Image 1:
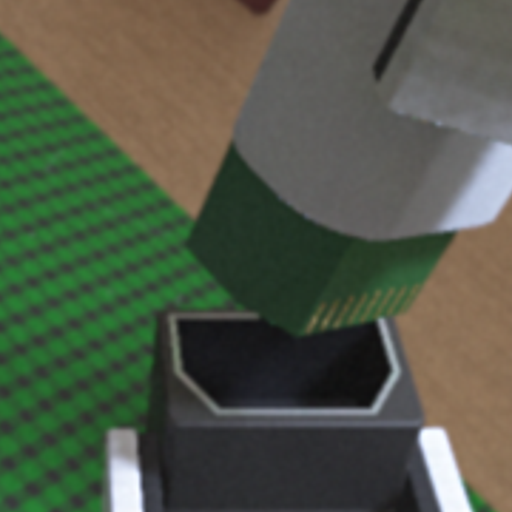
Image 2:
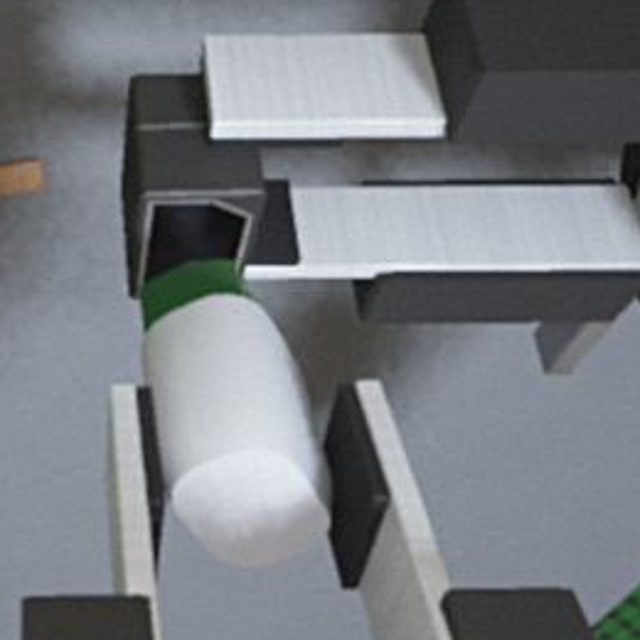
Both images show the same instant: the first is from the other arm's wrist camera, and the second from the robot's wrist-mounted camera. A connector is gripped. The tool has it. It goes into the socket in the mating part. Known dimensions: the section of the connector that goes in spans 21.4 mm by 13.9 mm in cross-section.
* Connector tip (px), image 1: (306, 279)
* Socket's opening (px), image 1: (285, 362)
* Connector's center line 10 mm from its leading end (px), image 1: (355, 192)
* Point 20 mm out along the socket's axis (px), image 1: (319, 195)
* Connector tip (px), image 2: (212, 313)
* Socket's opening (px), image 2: (193, 250)
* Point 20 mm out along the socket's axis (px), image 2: (205, 358)
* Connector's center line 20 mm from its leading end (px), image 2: (230, 404)
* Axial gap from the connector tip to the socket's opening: 11.9 mm
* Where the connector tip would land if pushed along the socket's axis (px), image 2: (204, 250)
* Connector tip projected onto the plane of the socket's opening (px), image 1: (287, 373)

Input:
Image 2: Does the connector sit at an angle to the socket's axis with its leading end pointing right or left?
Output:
Left

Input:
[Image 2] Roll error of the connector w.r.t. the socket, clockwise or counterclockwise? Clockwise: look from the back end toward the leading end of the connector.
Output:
Counterclockwise

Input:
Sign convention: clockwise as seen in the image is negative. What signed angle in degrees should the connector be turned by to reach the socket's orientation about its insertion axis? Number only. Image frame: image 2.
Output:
-31.9

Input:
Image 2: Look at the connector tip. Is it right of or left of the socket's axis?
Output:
Right

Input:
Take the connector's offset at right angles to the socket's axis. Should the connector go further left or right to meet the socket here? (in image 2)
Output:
left

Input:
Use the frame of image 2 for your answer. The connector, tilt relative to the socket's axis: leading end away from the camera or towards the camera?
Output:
Away

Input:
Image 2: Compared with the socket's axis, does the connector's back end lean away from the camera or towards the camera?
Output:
Towards

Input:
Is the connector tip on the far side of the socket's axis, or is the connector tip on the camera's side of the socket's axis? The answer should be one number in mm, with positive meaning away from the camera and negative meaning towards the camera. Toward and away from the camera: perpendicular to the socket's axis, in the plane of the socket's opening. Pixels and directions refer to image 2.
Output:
0.4

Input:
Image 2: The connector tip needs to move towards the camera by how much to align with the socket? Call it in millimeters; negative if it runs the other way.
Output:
0.4
